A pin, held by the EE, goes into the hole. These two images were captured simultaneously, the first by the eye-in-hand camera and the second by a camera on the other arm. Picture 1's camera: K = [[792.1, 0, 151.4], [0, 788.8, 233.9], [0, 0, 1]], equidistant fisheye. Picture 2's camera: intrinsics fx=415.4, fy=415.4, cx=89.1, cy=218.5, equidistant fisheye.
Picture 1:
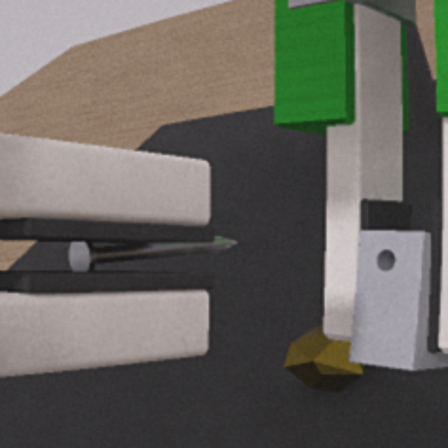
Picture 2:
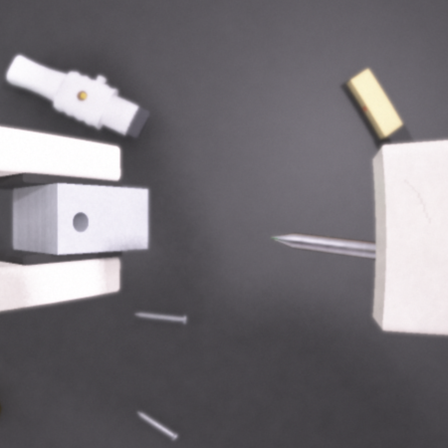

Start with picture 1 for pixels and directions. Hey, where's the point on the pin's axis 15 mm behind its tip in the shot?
(161, 249)
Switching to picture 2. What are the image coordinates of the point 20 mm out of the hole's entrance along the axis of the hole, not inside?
(148, 222)
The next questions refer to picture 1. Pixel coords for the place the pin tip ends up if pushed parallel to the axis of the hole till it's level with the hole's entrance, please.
(377, 261)
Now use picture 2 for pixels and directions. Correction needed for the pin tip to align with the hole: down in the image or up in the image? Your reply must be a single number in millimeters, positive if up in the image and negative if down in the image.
+1.9
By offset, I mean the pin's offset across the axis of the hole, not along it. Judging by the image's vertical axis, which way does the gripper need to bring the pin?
Up
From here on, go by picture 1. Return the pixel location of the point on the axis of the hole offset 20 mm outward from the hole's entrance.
(331, 252)
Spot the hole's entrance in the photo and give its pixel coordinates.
(386, 260)
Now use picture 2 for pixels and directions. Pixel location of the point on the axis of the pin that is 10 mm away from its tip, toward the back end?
(338, 246)
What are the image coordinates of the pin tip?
(271, 237)
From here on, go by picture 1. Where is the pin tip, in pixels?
(236, 242)
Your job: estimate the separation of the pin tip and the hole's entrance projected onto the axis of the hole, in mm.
44.1
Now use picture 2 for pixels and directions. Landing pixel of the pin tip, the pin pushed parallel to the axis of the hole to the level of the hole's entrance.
(81, 231)
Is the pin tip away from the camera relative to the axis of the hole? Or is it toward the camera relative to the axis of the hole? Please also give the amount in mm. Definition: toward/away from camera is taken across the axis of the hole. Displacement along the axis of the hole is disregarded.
0.3 mm away
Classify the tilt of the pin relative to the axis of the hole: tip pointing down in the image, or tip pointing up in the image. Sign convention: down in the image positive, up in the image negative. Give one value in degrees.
-5
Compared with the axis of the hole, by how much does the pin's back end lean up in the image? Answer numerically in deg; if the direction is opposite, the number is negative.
-5
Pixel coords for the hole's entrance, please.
(80, 222)
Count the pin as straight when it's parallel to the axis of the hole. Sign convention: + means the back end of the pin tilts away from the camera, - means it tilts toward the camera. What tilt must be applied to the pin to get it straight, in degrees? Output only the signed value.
-9
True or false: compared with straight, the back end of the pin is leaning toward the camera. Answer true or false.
false
